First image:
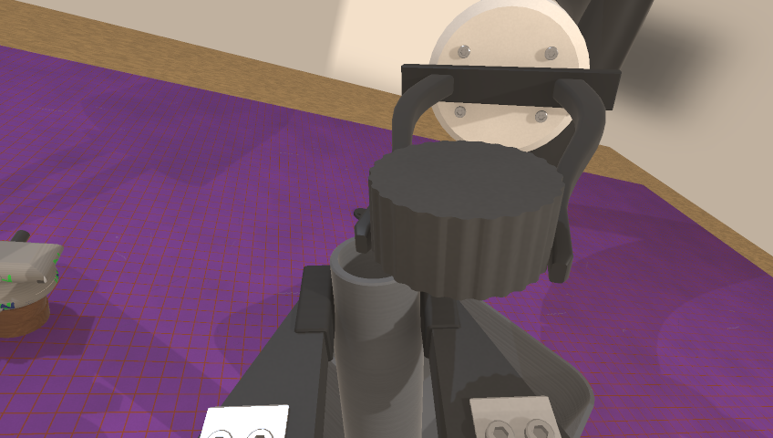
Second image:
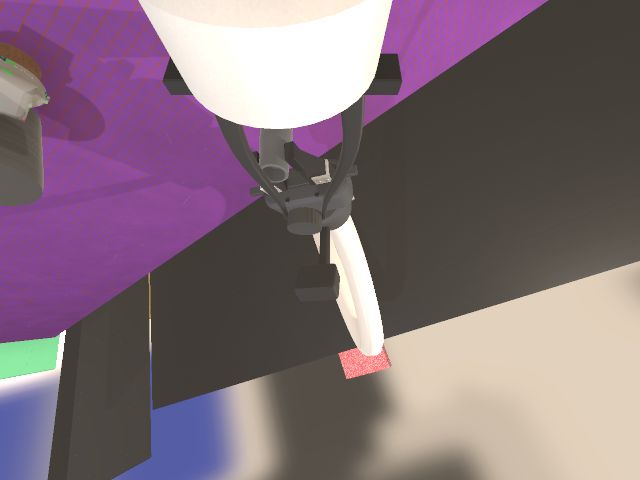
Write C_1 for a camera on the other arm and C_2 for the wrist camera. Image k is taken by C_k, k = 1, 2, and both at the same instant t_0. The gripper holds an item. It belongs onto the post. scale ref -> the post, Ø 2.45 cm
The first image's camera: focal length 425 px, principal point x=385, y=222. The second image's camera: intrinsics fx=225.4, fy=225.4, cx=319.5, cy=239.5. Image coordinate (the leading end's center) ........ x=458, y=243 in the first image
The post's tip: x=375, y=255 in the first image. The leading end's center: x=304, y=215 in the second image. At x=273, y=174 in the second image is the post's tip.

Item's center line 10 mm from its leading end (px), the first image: x=461, y=192
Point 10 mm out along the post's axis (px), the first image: x=373, y=223
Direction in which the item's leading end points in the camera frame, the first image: [0.03, 0.86, 0.50]
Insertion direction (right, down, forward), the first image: [0.03, 0.86, 0.50]
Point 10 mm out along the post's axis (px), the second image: x=272, y=184
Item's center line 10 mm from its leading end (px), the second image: x=304, y=225
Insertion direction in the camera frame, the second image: [0.00, -0.94, 0.33]
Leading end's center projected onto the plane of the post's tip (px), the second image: x=305, y=191
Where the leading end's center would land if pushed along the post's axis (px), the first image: x=450, y=343
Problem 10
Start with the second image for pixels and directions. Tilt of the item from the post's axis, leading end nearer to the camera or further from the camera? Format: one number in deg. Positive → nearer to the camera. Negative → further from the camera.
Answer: 0
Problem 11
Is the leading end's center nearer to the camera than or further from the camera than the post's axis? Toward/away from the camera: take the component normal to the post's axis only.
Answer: Further
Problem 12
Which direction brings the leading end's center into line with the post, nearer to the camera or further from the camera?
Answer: Nearer
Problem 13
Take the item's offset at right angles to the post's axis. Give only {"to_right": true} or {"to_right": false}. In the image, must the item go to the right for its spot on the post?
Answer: {"to_right": false}
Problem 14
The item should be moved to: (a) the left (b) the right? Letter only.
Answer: a
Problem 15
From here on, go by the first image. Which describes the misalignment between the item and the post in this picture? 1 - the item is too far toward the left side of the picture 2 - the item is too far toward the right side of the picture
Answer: 2
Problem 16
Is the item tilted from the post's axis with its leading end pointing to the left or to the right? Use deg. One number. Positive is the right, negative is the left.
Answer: 0
